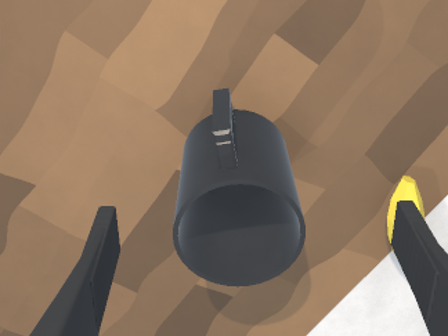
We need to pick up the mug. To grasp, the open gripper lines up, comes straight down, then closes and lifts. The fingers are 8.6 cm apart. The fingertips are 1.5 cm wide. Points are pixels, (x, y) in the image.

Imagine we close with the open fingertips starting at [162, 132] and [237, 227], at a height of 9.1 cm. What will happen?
It's held firmly, and lifts cleanly.
